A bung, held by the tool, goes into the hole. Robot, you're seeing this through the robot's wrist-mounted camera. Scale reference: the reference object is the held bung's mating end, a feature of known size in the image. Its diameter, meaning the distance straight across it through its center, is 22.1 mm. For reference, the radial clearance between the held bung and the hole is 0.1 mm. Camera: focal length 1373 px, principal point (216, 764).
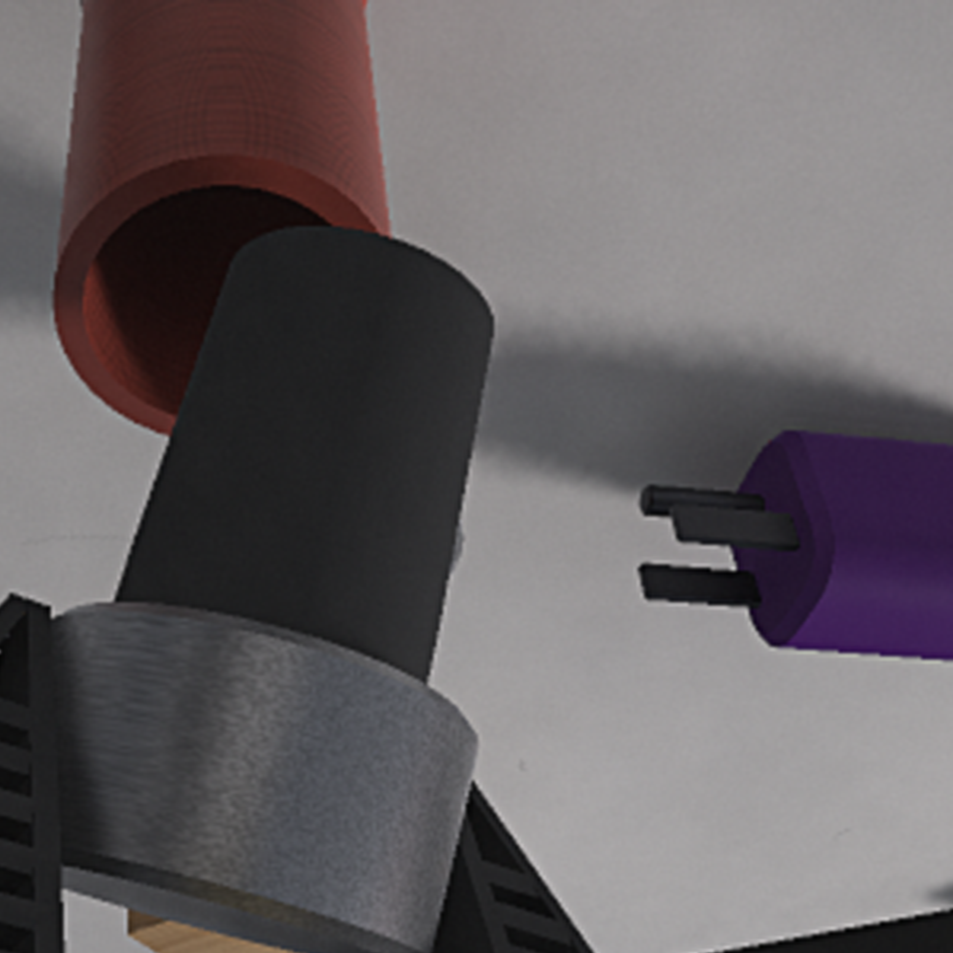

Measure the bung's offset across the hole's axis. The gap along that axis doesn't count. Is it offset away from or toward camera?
Toward
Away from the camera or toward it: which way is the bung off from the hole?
toward
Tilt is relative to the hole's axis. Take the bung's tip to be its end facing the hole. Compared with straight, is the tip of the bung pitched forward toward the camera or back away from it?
The tip is pitched forward toward the camera.
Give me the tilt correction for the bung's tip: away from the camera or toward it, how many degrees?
Away from the camera, 23°
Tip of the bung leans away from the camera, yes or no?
No
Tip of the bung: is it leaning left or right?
Right.
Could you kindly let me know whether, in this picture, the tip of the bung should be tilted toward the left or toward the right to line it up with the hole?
The tip should be tilted toward the left.
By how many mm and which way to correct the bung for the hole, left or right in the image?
10 mm left
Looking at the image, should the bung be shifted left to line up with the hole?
Yes
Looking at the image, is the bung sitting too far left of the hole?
No
